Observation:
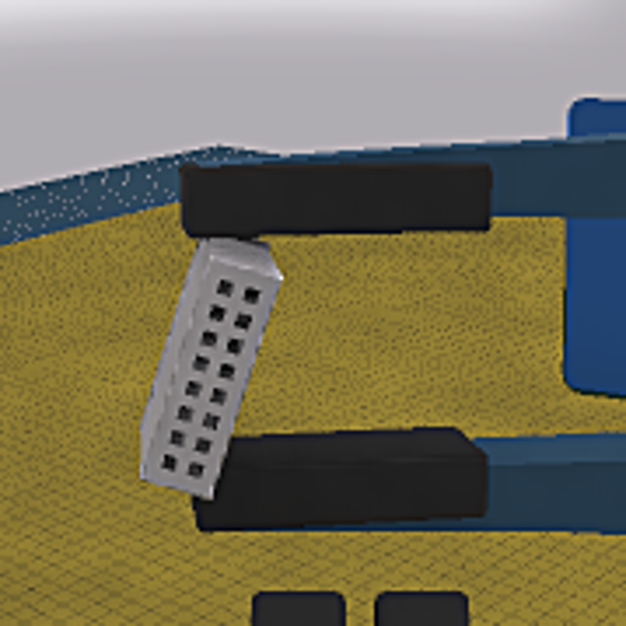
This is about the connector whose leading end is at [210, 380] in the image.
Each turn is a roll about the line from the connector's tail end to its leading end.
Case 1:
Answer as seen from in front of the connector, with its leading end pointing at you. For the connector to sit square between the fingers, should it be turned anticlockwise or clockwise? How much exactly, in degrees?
19° anticlockwise
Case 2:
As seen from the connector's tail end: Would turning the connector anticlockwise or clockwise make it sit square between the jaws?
clockwise
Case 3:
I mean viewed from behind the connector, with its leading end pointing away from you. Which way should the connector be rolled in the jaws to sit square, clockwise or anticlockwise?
clockwise
